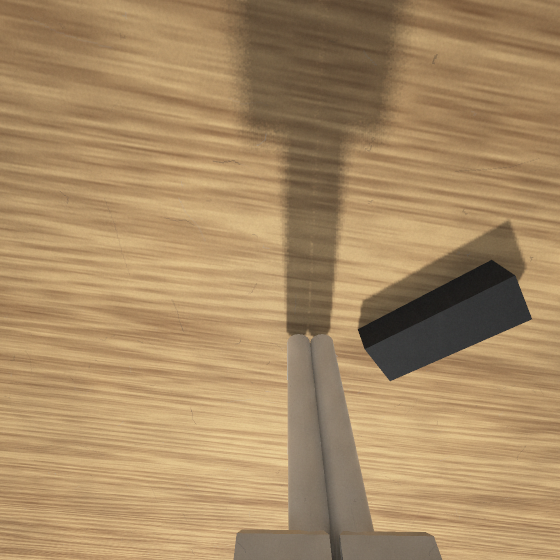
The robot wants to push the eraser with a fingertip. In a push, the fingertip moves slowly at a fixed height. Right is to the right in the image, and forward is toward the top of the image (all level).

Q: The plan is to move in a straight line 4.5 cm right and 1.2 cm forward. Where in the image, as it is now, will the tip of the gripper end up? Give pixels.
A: [420, 331]

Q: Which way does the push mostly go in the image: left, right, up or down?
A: right

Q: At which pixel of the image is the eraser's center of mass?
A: [437, 324]

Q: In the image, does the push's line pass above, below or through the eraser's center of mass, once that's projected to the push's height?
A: Through it

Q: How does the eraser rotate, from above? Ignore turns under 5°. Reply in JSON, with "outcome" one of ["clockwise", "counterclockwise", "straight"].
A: {"outcome": "straight"}

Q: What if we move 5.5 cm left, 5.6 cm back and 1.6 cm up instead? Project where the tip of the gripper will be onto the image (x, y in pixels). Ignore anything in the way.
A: [192, 459]

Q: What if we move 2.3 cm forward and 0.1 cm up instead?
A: [312, 311]
